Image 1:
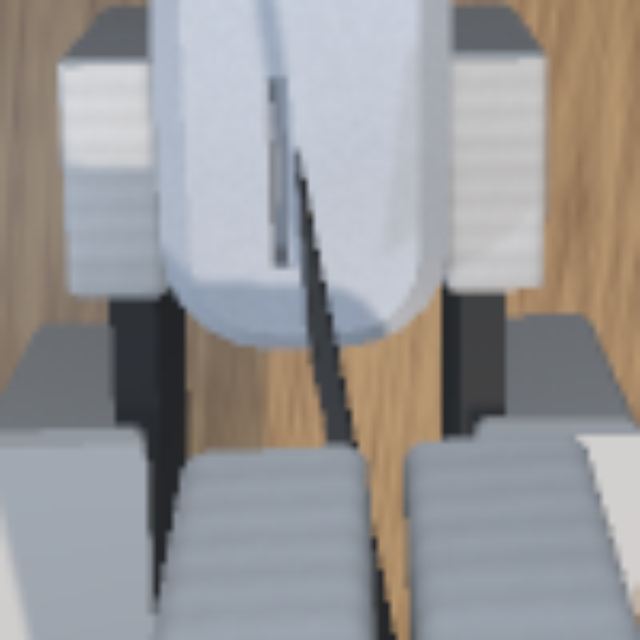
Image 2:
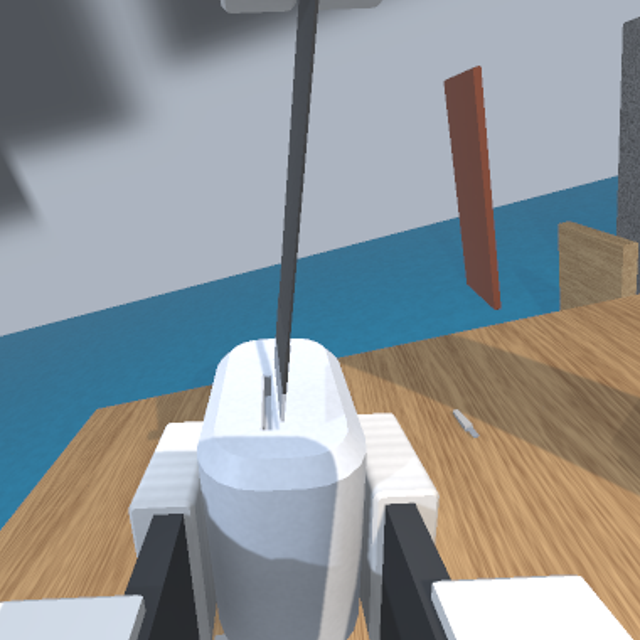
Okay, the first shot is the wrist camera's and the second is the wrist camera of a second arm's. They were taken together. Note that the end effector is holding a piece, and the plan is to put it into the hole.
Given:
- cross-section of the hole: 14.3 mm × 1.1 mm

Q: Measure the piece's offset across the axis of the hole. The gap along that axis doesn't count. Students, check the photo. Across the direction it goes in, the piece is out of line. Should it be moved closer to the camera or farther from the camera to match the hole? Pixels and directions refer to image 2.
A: Farther
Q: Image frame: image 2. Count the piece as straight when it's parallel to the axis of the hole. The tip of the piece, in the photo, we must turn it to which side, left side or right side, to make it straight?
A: right
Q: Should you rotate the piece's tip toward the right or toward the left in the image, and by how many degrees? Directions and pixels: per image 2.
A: Toward the right, 6°
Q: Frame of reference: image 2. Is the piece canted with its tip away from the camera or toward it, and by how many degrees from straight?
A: Tip away from the camera, 5°
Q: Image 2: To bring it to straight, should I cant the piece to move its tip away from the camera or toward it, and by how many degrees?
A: Tip toward the camera, 5°
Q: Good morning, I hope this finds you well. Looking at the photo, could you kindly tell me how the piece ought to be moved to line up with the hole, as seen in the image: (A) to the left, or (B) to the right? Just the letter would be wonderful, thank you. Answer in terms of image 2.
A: A
